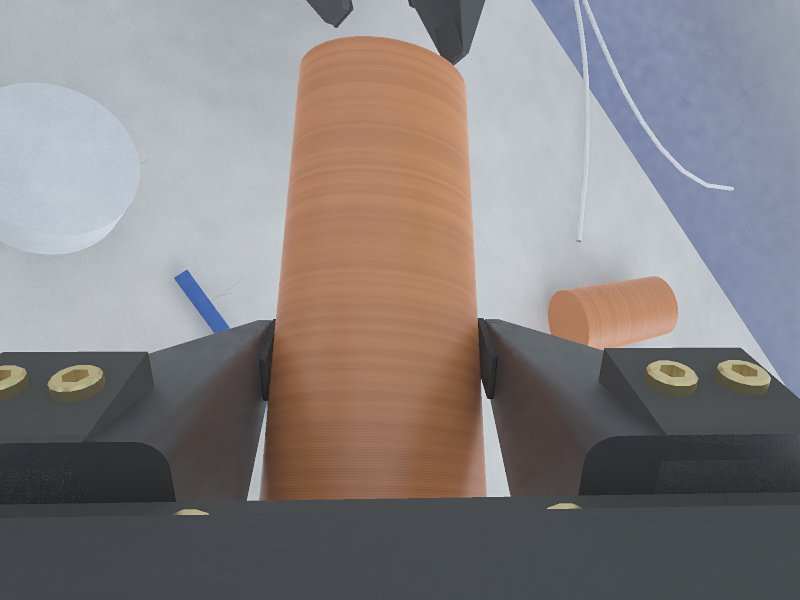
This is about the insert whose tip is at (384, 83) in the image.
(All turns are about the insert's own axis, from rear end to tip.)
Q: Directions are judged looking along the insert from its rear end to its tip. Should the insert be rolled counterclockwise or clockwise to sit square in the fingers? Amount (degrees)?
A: Counterclockwise, 13.7 deg
